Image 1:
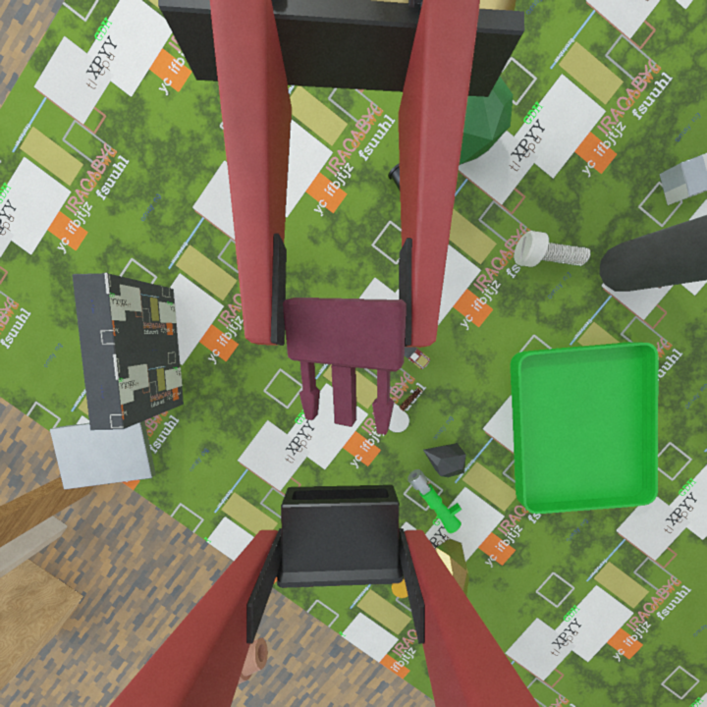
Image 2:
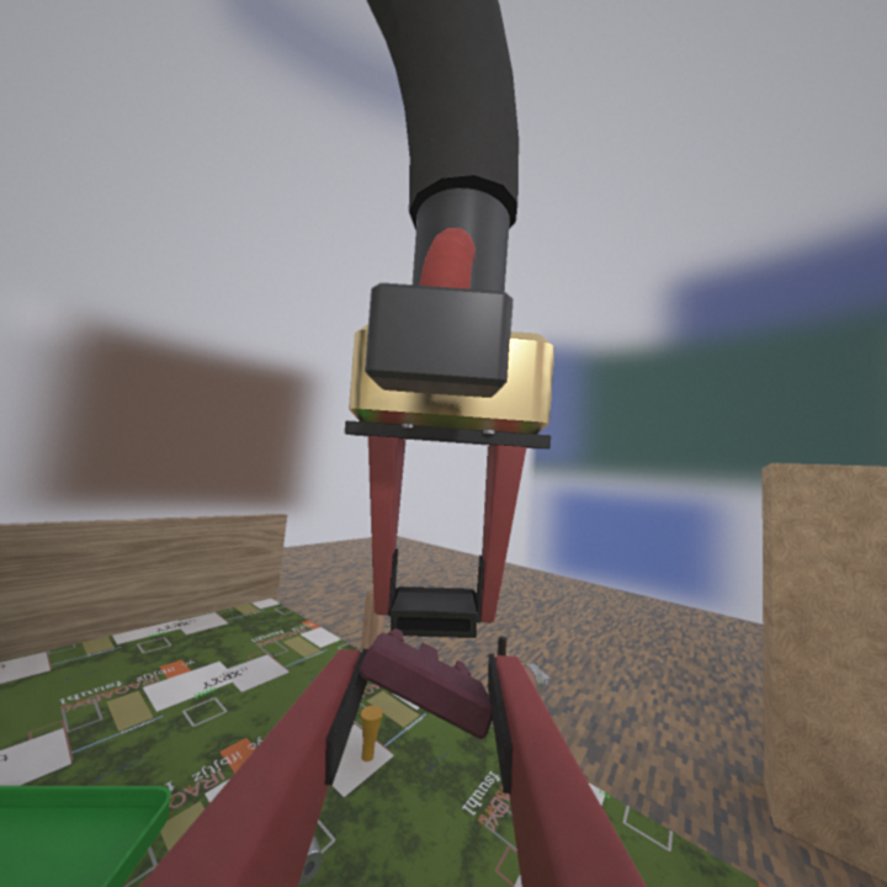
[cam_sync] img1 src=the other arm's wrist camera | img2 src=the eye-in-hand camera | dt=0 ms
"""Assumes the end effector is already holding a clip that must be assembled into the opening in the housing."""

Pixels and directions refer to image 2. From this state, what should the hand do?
Swing the clip's tail end 15° further from the camera, pivoting on its leading end. Twist it 23° anticlockwise, as seen from its tail end. Move the clip 1.5 mm to the right and 0.7 mm further from the camera. Then guide it straight in.
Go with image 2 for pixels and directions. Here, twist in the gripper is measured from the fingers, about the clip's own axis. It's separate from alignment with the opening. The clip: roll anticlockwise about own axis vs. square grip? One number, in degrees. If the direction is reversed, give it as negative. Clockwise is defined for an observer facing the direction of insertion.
-22
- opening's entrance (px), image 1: (340, 494)
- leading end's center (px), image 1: (345, 423)
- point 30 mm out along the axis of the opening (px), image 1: (340, 395)
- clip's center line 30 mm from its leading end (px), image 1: (342, 321)
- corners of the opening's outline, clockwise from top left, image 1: (294, 490), (386, 488), (389, 497), (291, 500)
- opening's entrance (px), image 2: (433, 624)
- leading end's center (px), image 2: (427, 652)
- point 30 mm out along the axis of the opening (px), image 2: (430, 669)
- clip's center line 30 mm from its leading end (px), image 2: (426, 683)
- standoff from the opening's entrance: 22.0 mm
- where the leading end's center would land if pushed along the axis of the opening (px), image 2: (429, 622)
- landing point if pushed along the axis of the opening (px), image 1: (345, 495)
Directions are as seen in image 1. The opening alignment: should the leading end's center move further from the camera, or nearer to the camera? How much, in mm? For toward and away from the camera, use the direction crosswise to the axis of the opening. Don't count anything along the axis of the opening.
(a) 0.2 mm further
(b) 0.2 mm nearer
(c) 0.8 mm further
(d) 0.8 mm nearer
c
